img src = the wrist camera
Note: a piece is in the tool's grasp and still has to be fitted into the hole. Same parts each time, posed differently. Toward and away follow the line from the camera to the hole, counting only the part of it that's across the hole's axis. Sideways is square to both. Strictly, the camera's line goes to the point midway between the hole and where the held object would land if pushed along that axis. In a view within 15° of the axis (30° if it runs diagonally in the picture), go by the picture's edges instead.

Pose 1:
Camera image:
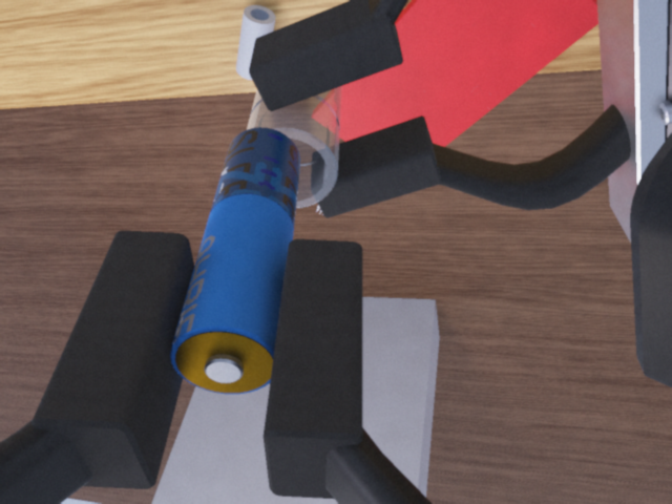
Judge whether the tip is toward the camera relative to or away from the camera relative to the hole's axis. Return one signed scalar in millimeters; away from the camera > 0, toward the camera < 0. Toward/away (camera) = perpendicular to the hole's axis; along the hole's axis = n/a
-8.9

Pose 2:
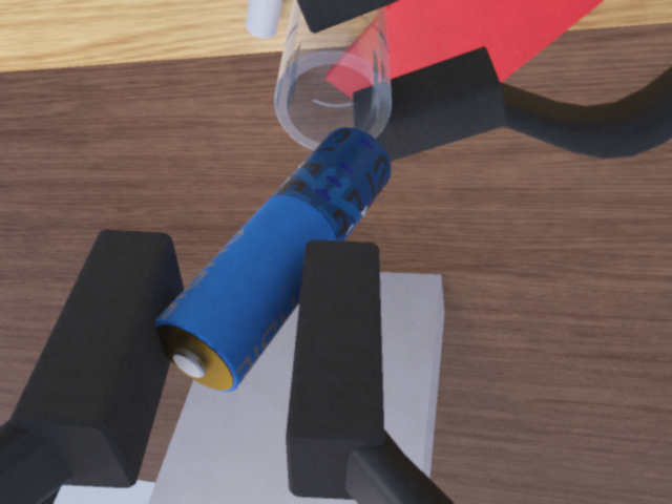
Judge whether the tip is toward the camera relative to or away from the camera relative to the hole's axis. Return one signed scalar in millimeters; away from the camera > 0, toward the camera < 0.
7.5

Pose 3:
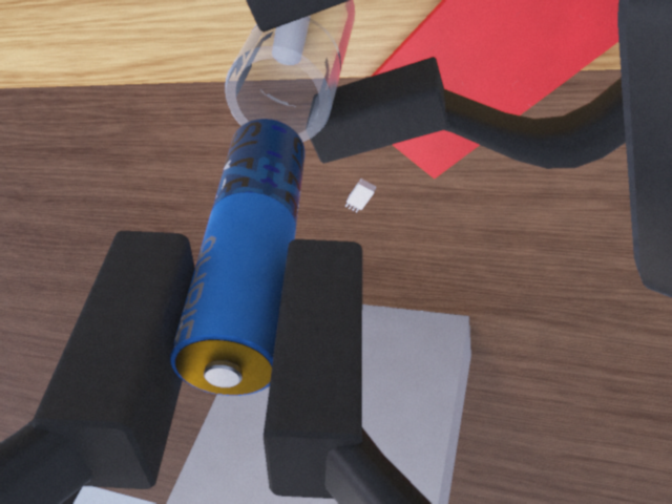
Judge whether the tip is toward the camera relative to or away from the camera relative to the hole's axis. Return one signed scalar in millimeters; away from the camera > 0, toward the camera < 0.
4.2

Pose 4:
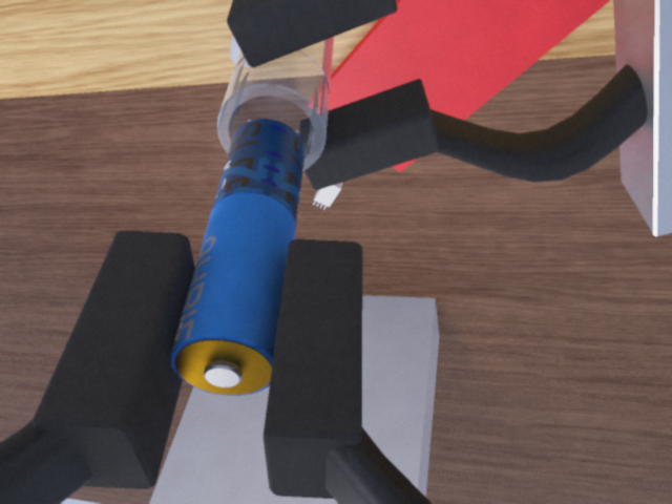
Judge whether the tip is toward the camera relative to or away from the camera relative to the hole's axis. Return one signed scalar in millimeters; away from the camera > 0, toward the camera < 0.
0.0

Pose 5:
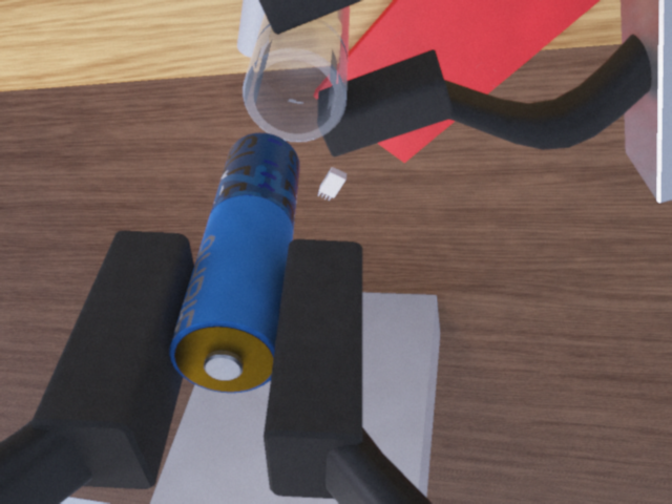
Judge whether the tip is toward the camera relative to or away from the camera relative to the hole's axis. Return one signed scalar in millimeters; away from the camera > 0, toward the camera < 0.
6.4

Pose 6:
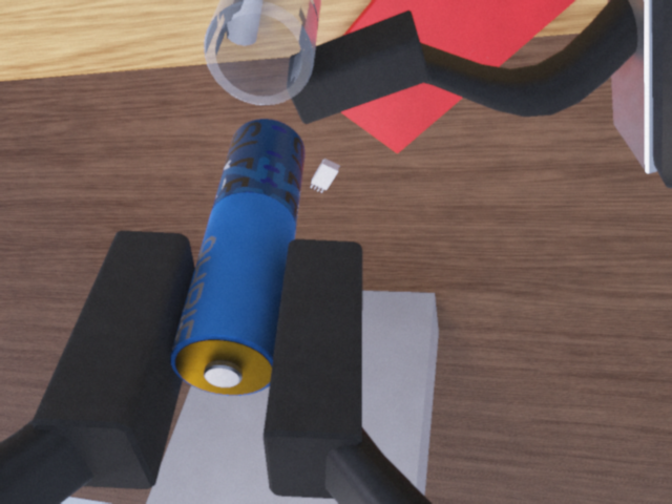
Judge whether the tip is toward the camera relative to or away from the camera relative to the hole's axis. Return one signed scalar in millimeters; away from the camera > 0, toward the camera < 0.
10.0

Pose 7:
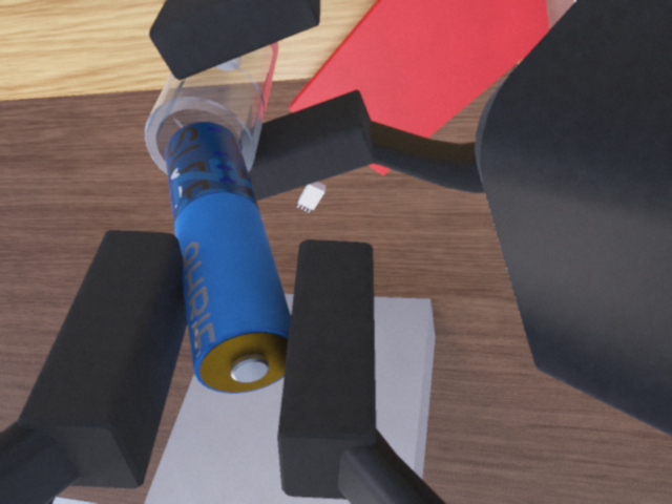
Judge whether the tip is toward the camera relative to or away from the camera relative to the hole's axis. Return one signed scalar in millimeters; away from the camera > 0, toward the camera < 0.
-2.0

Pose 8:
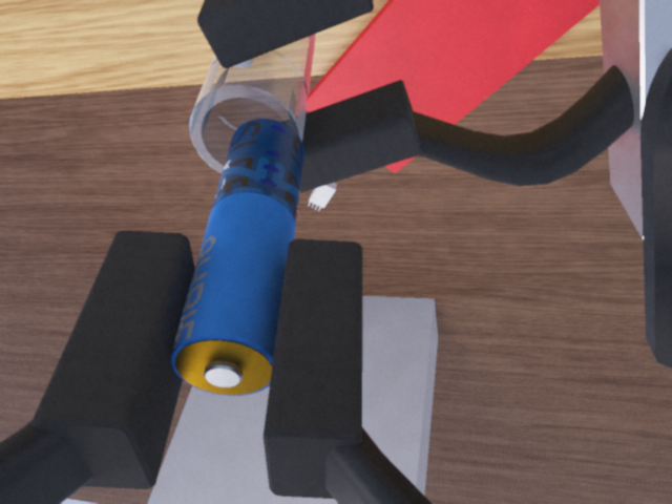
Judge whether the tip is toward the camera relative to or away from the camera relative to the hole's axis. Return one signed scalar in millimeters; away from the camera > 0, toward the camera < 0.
0.3
